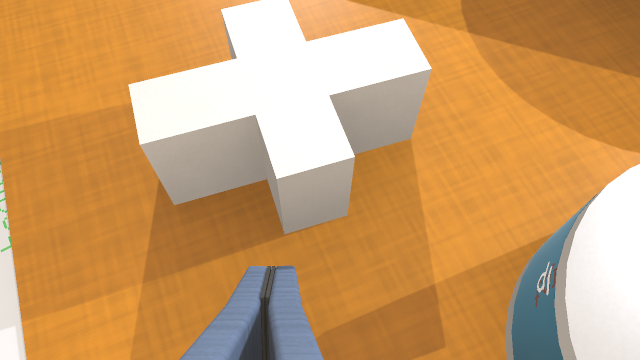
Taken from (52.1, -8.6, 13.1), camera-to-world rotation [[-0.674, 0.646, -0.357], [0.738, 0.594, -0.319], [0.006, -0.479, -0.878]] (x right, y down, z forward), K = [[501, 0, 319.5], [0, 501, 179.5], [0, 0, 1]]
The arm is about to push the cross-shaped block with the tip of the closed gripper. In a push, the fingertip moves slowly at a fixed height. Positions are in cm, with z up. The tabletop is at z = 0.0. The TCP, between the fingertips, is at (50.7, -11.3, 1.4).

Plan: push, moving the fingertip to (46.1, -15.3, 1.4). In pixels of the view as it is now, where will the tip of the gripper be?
(287, 100)

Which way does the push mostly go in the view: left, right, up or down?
up

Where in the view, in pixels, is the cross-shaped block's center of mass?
(285, 114)

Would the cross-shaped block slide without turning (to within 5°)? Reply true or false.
true

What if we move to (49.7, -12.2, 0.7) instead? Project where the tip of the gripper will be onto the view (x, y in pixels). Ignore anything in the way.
(277, 264)

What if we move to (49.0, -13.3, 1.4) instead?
(265, 211)
